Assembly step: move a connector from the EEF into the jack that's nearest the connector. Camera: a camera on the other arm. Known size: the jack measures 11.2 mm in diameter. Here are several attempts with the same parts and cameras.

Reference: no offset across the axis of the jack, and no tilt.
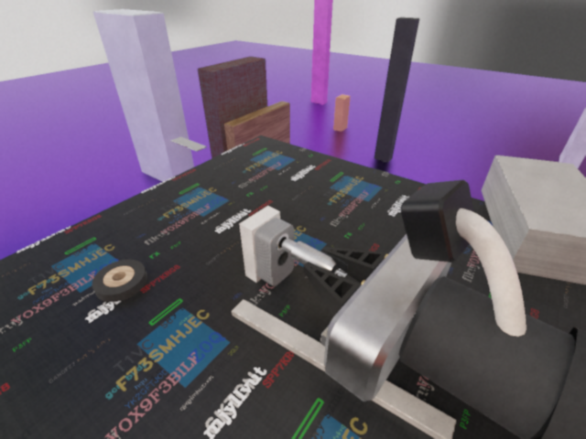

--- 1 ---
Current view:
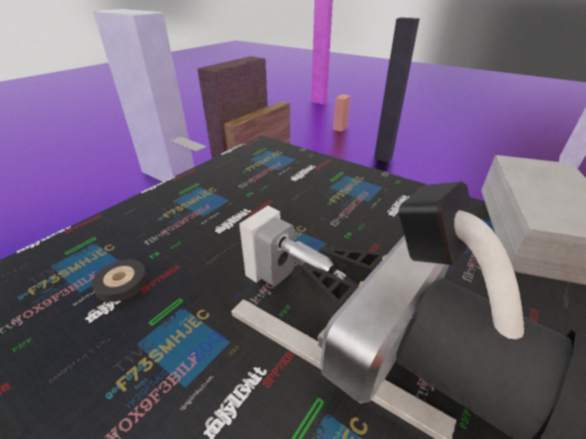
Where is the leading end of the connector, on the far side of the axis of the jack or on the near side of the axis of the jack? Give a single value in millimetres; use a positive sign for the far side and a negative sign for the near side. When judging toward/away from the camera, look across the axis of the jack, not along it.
0.2
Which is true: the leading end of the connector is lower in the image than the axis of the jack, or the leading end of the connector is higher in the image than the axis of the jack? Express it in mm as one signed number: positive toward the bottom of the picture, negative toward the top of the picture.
0.0
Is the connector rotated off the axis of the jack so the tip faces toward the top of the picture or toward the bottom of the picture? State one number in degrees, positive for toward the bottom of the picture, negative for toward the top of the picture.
-2
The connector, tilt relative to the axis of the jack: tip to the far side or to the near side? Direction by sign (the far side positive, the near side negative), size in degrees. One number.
4
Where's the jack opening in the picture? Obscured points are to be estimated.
(282, 242)
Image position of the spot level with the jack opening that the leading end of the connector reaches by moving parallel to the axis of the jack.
(282, 242)
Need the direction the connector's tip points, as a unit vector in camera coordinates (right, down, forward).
[-0.73, -0.39, 0.57]

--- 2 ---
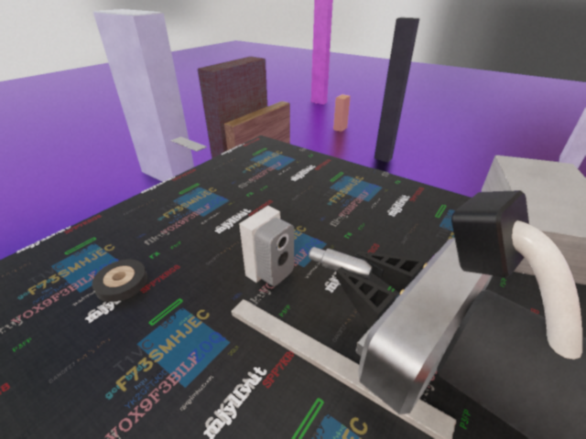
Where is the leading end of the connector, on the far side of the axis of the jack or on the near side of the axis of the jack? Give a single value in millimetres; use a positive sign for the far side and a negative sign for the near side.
2.9
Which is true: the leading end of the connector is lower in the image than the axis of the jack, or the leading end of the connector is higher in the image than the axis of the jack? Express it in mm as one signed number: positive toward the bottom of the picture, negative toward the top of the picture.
-3.6
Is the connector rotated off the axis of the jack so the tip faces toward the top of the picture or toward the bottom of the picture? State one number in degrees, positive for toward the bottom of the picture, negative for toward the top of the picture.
9
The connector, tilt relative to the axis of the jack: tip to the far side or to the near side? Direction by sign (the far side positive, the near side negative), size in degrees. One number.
-7
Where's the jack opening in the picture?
(282, 242)
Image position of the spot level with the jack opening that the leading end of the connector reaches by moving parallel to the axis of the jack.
(285, 239)
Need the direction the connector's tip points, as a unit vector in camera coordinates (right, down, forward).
[-0.88, -0.27, 0.40]

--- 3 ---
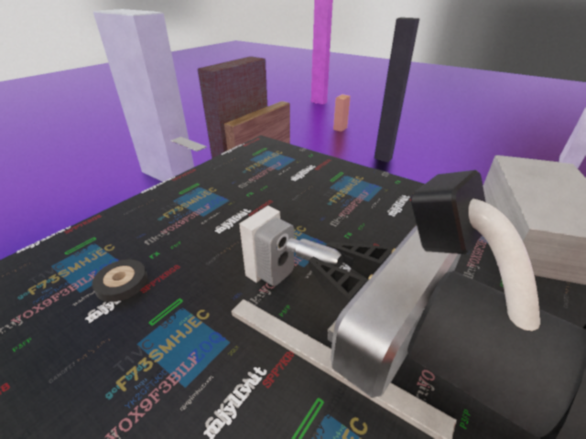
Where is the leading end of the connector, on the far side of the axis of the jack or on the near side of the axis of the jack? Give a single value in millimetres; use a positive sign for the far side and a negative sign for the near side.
0.1
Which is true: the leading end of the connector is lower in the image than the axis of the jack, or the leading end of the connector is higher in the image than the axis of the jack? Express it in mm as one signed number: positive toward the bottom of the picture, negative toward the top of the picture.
-1.6
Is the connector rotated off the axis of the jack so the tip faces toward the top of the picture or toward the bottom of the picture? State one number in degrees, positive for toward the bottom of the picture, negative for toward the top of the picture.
7
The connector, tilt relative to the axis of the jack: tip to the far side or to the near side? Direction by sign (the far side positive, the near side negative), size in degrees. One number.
7
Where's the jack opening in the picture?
(282, 242)
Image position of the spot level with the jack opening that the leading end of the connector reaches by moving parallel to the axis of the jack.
(283, 240)
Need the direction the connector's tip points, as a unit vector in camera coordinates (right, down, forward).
[-0.77, -0.23, 0.60]

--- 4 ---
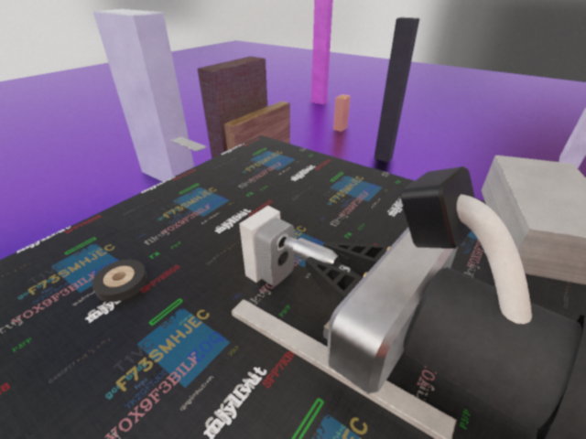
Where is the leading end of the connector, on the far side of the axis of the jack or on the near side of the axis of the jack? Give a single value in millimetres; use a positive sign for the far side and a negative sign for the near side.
1.6
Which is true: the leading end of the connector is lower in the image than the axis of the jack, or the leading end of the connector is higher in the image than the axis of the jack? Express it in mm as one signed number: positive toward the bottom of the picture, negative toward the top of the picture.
-2.0
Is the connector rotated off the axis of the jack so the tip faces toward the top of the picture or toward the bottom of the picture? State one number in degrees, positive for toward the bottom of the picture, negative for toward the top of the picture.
4
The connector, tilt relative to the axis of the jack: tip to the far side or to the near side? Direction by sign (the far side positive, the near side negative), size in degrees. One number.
6
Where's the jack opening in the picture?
(282, 242)
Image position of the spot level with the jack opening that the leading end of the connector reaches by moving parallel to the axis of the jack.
(284, 240)
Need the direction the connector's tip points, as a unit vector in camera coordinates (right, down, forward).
[-0.76, -0.28, 0.59]

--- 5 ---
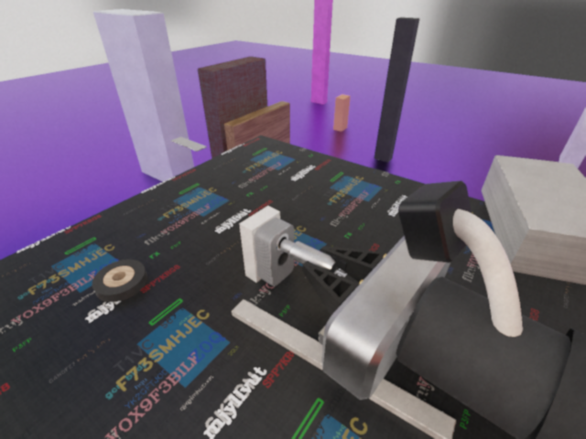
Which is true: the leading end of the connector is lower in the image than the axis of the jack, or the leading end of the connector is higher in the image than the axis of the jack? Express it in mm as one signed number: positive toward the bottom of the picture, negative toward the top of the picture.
1.4
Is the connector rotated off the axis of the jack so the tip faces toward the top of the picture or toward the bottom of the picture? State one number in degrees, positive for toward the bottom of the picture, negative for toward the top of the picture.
3
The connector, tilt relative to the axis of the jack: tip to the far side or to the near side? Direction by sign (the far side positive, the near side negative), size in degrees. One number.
-1
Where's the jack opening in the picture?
(282, 242)
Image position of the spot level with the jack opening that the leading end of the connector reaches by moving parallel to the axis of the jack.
(281, 243)
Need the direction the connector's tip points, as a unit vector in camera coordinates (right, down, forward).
[-0.80, -0.34, 0.50]

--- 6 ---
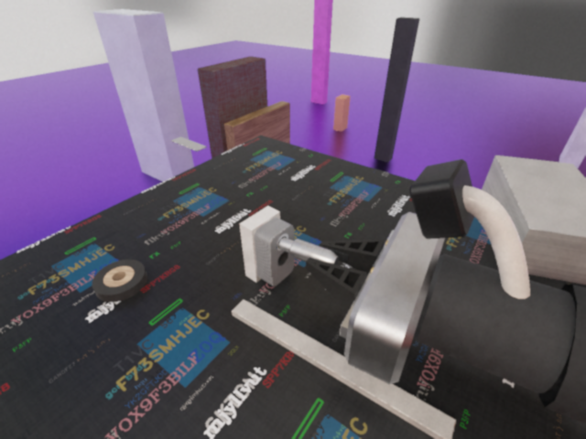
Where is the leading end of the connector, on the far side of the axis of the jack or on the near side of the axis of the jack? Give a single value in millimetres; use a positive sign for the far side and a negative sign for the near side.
-3.9
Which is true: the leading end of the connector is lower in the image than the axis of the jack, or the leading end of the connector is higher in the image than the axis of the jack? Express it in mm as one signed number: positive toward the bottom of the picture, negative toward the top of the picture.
1.1
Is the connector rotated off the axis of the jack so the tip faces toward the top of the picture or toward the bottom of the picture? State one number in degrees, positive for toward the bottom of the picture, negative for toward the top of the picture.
8
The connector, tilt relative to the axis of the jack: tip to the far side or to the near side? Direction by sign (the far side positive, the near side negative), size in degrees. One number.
-6
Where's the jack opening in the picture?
(282, 242)
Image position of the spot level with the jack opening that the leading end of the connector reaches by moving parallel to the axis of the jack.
(279, 242)
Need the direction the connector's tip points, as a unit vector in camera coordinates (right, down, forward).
[-0.87, -0.28, 0.41]

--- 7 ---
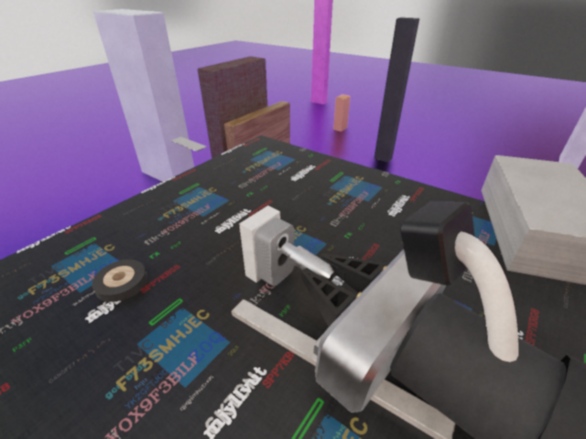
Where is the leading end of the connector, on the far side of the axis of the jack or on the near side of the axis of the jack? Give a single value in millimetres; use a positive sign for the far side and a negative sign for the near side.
1.2
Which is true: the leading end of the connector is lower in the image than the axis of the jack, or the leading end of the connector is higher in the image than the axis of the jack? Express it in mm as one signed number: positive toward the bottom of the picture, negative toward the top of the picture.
2.8
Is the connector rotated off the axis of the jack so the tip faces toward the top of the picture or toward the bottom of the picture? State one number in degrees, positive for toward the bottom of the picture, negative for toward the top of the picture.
-4
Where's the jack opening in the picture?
(282, 242)
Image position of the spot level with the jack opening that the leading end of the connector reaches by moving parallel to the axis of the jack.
(281, 245)
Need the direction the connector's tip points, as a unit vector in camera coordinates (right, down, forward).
[-0.74, -0.44, 0.51]
